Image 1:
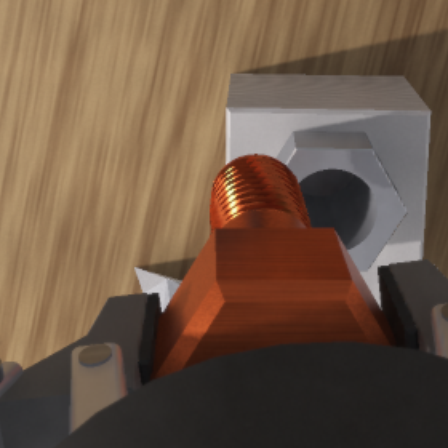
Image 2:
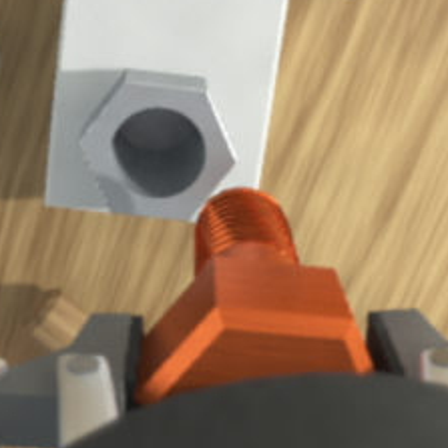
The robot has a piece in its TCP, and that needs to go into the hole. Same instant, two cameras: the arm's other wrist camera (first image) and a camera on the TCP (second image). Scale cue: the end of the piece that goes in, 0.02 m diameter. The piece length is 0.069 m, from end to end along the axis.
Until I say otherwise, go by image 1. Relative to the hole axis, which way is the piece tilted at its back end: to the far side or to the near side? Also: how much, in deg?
Far side, 1 degree
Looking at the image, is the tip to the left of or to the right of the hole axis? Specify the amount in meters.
Left, 0.017 m
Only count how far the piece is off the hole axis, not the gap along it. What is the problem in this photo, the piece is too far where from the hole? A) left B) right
A
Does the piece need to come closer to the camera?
No.
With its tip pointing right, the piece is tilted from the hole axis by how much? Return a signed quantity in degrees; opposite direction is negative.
-3
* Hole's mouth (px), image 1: (332, 211)
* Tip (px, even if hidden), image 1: (255, 194)
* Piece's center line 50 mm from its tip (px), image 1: (272, 318)
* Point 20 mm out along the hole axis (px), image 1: (341, 248)
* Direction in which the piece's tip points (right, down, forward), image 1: [0.00, -0.19, 0.98]
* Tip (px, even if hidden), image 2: (241, 229)
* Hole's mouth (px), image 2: (157, 153)
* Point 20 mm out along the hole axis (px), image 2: (159, 184)
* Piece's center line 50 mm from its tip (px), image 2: (257, 349)
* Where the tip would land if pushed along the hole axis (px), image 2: (234, 203)
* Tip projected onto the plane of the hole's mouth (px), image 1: (255, 170)
